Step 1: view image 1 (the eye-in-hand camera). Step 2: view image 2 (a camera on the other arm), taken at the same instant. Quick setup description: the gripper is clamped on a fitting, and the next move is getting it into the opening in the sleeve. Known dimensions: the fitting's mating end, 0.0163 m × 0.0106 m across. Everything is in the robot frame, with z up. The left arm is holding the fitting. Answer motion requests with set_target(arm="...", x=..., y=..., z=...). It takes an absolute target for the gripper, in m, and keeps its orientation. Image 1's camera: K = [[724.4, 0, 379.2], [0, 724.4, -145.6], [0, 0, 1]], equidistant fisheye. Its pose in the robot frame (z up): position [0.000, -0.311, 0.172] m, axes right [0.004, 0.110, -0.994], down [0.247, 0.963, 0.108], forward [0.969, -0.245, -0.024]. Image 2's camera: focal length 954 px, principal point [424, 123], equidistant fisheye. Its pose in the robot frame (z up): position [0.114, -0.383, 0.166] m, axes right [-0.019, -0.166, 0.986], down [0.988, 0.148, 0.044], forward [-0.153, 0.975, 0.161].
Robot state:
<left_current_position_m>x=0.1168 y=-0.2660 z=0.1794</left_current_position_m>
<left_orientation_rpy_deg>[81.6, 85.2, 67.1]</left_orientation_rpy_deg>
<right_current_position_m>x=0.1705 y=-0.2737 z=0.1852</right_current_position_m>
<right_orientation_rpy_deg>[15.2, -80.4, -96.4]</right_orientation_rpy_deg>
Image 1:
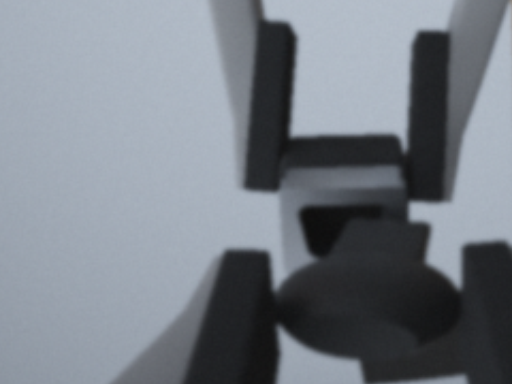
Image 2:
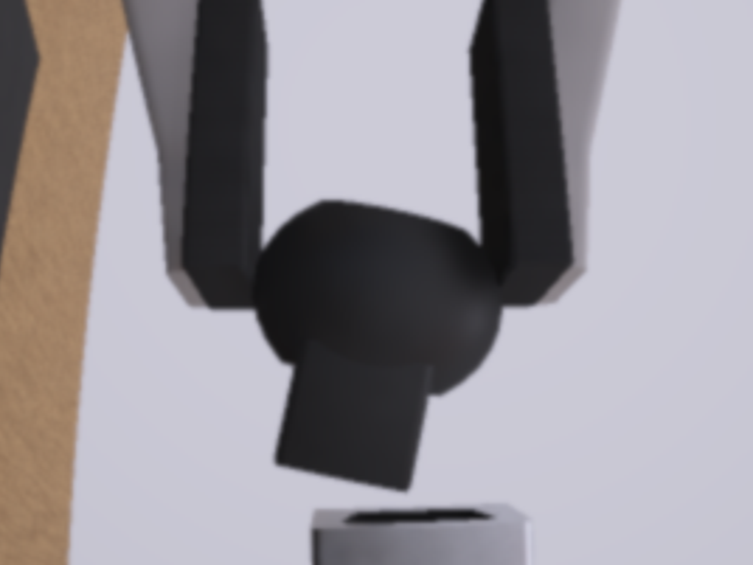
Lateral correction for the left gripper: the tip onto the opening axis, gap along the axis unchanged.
set_target(arm="left", x=0.1164, y=-0.2673, z=0.1883)
